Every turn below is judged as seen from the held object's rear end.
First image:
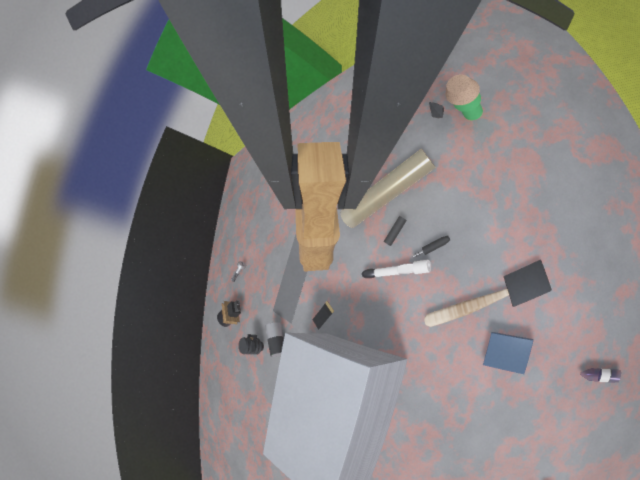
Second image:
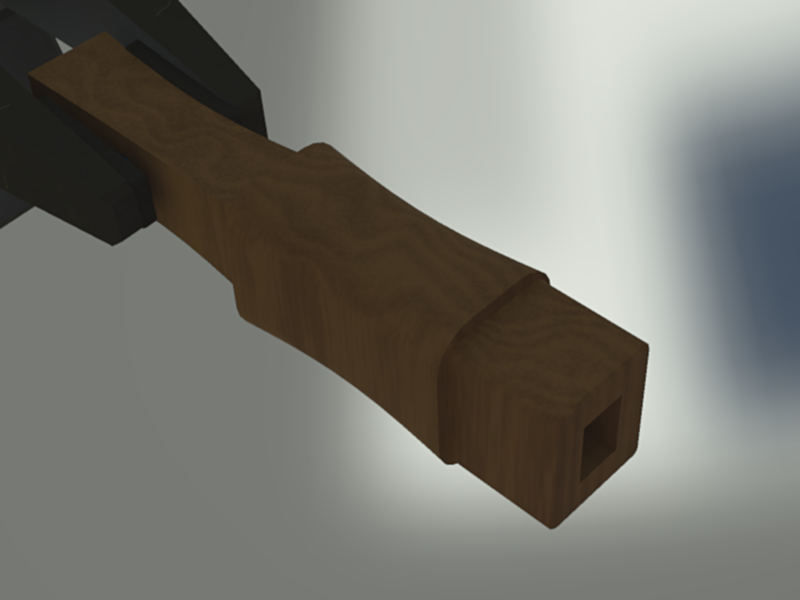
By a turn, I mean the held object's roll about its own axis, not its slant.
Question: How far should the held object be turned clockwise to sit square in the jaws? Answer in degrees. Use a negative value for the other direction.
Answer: 4

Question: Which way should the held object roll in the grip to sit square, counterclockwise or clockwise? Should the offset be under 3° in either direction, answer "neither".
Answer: Clockwise
